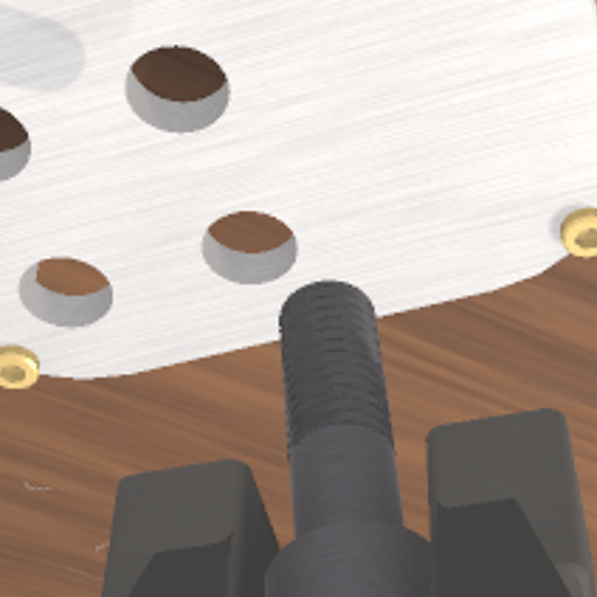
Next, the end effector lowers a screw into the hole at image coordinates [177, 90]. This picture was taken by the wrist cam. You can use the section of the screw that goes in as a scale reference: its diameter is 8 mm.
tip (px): [326, 315]
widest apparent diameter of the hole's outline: 106 px
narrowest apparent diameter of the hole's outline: 86 px
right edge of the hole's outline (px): [230, 93]
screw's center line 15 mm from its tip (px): [340, 448]
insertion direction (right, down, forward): [-0.02, -0.72, 0.69]
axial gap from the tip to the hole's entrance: 25.9 mm
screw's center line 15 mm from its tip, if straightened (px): [327, 454]
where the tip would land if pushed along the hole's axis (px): [325, 122]
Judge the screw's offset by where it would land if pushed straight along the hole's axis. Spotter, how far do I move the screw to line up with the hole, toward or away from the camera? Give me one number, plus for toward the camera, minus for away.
+2.5 mm
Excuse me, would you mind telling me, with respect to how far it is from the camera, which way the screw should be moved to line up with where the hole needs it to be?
Nearer the camera
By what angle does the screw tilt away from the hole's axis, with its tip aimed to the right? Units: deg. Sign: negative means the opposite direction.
-4
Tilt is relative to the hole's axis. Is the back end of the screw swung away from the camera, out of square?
No
